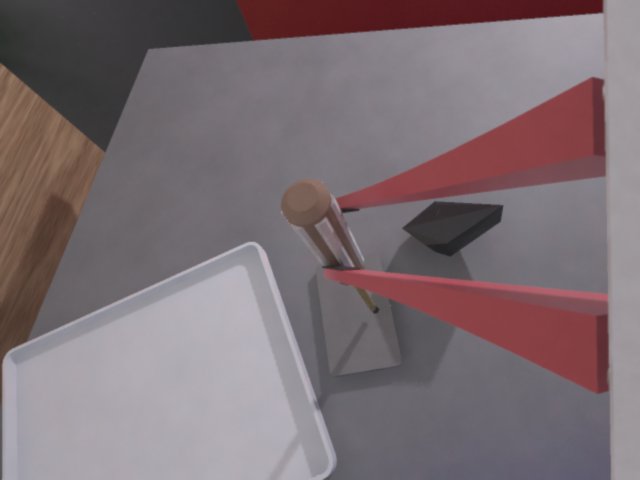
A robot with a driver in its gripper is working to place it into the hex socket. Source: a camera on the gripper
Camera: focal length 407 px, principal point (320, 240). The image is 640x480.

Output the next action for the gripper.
Swing the driver's tail end 2° right, pivoting on its tip. Turn it 12° counterclockwise, as seen from its tail end. Move the driver 1.2 mm right. Then push it straight in.
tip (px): (372, 308)
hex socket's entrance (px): (375, 310)
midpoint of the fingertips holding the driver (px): (330, 239)
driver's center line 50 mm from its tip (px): (359, 288)
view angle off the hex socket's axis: 15°
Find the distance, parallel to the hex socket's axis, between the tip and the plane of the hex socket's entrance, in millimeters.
Can't tell exactly when looking along the axis: roughly 0 to 10 mm. A look from the side would settle it.
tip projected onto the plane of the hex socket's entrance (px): (373, 310)
